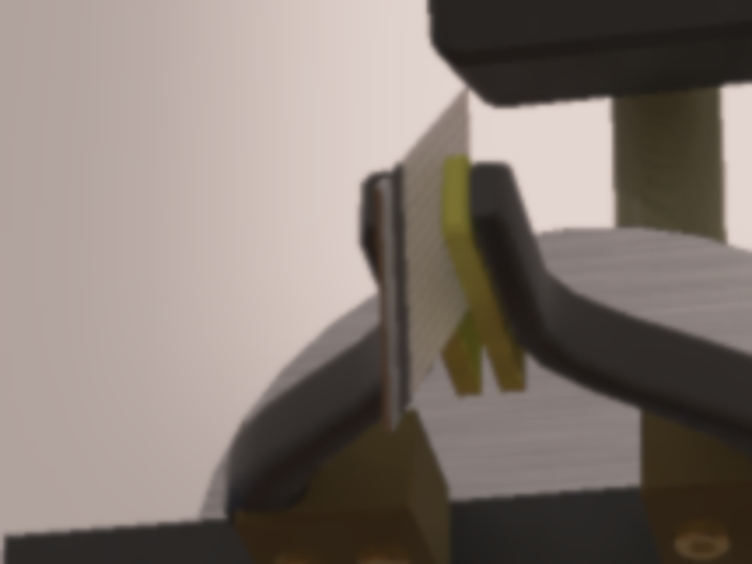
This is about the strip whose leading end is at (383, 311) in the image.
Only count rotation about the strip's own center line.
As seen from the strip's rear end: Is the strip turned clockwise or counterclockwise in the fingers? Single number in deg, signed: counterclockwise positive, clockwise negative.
5
